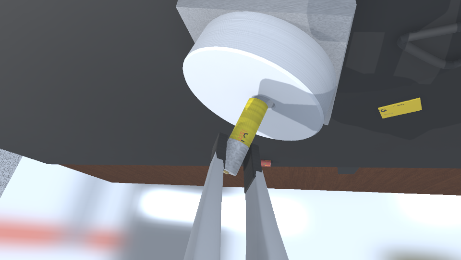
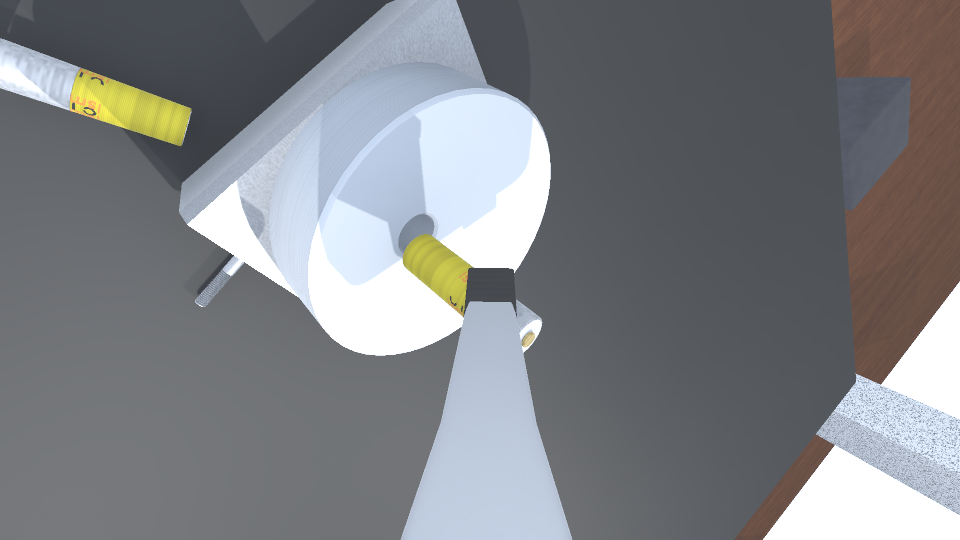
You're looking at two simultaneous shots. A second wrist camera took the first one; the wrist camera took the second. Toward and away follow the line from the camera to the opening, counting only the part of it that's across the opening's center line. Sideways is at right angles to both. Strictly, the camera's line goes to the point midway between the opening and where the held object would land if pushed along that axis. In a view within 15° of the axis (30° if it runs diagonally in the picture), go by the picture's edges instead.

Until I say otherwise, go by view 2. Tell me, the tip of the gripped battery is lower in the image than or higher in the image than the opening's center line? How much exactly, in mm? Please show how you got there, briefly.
Tip at [418, 251], opening at [418, 234]
Gap along the axis ≈ 3.8 mm
Pushed straight in, it lands at [412, 246]
Its miss has a component of 12.9 px down in the image
Scale that way ≈ 2.89 px/mm
Offset = 12.9 / 2.89 = 4.5 mm
Final answer: 4.5 mm lower

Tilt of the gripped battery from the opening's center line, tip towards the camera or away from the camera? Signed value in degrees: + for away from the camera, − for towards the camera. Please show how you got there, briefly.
If it were straight, the gripped battery would be seen about 50° from end-on
It's seen about 52° from end-on
Its tail end leans 52 - 50 = 2° away from the camera, so its tip points towards the camera
Final answer: -2

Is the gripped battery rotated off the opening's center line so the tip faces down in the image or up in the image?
Down
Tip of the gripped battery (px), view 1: [258, 103]
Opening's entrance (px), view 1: [264, 103]
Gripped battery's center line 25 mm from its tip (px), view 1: [242, 135]
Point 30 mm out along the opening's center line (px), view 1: [246, 140]
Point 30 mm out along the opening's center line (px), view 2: [475, 281]
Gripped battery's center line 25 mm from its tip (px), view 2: [467, 291]
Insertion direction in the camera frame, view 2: [-0.66, -0.53, 0.54]
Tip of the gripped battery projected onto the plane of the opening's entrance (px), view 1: [260, 99]
